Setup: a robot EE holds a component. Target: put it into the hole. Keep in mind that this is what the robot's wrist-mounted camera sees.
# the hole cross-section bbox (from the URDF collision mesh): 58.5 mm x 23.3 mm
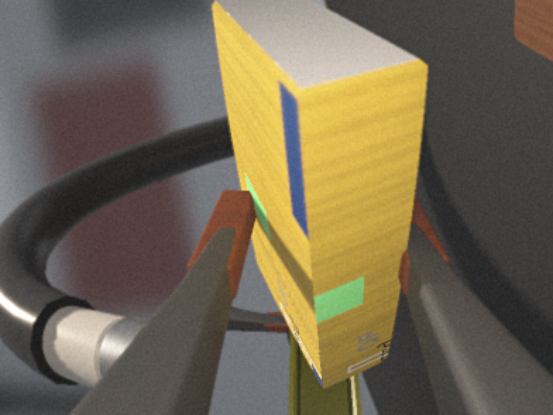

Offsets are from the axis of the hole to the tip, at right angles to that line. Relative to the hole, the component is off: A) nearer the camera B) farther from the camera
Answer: A
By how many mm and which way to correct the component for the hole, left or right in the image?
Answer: 2 mm right
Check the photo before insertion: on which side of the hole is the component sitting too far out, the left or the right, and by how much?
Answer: The left, 2 mm
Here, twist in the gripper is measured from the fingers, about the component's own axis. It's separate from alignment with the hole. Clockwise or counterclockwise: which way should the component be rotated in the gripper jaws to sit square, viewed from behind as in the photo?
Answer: Clockwise
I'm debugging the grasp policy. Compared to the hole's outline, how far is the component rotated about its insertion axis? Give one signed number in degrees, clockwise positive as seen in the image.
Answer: -24°
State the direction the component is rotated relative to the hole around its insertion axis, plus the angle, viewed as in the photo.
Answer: counterclockwise, 24°
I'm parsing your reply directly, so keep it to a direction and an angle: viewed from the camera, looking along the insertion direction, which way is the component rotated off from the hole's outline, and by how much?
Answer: counterclockwise 24°
